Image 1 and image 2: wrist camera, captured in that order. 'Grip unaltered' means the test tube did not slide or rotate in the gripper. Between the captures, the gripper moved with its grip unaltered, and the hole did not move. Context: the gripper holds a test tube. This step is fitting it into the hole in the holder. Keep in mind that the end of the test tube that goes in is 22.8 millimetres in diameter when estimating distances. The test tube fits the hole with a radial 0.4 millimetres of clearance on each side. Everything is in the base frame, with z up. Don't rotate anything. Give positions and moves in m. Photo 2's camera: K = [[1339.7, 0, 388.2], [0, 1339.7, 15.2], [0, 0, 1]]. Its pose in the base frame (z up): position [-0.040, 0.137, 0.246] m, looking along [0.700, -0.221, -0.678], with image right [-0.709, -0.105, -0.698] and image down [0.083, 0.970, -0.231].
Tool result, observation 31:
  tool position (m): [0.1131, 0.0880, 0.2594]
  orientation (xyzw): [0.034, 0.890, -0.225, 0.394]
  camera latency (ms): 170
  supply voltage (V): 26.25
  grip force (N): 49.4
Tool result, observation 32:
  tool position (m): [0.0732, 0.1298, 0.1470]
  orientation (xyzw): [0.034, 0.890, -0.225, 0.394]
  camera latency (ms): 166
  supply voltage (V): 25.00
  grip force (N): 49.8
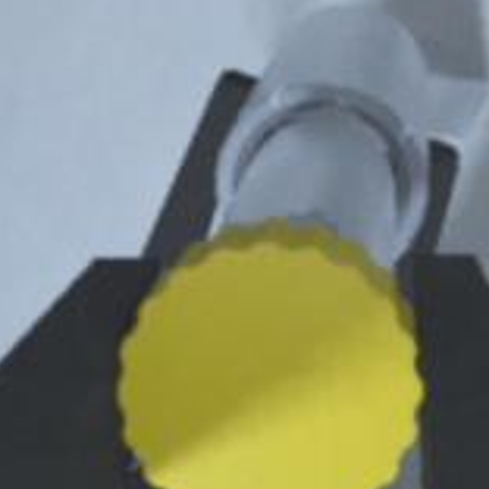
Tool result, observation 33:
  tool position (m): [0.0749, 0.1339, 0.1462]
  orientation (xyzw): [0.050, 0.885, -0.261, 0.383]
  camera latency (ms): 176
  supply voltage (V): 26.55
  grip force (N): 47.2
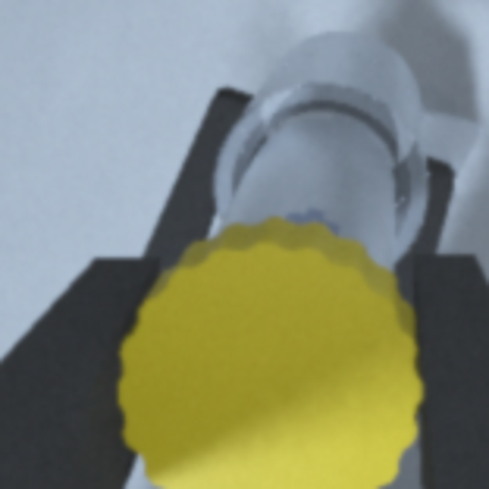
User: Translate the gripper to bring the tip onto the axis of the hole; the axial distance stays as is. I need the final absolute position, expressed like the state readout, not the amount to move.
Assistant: [0.0748, 0.1337, 0.1463]
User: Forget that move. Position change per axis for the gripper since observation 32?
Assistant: [0.0017, 0.0041, -0.0008]
